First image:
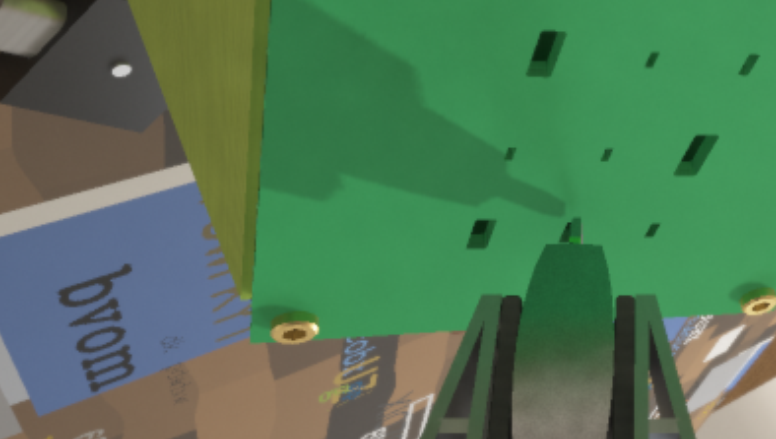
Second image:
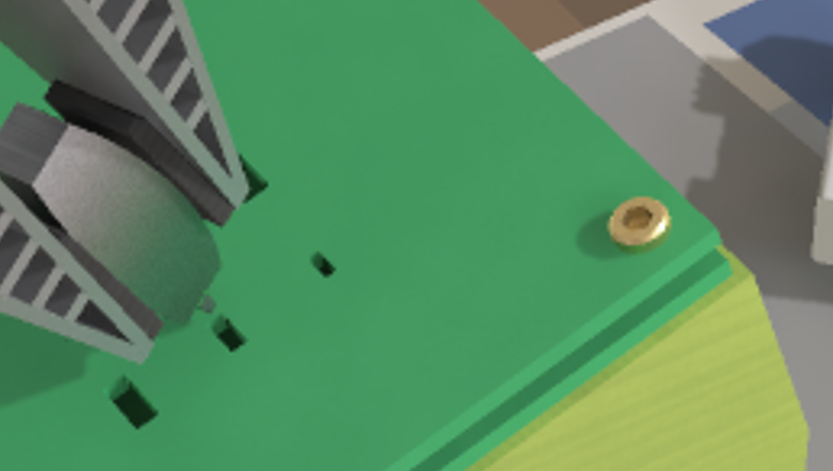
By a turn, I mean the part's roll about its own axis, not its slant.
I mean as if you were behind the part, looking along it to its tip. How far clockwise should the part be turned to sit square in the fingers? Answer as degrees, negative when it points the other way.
0
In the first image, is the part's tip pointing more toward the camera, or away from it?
away
